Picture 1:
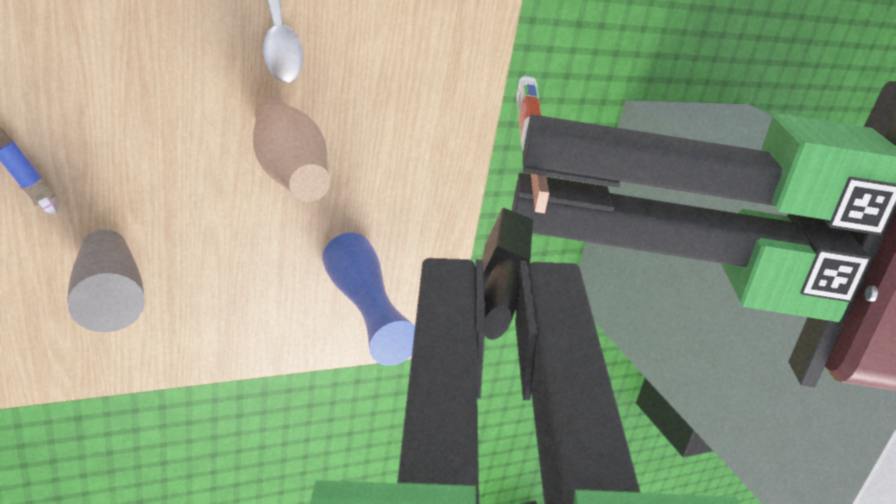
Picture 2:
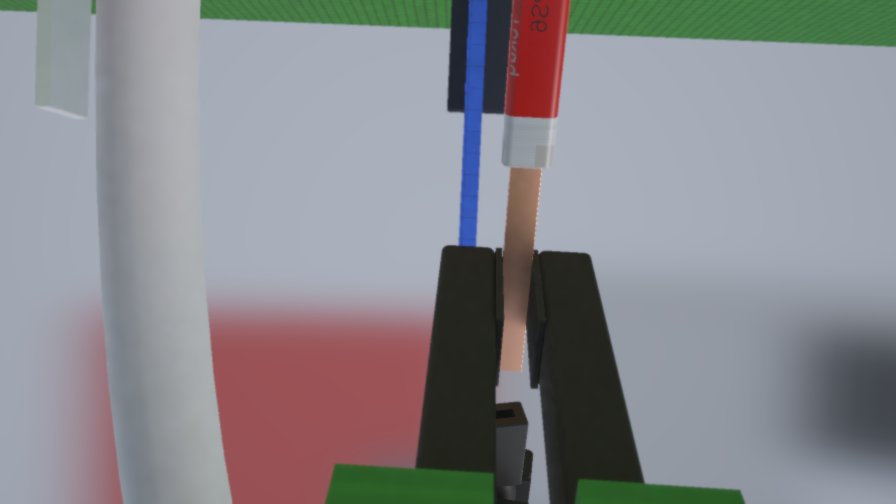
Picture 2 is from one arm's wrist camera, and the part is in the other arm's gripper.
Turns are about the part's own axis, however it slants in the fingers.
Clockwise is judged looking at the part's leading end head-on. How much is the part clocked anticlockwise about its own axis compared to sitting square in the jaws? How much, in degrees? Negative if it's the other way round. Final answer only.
+19.3

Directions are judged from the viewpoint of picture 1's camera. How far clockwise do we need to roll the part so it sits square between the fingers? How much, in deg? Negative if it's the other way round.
-19.3

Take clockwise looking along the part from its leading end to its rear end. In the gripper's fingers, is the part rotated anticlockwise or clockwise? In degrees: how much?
anticlockwise, 19.3°
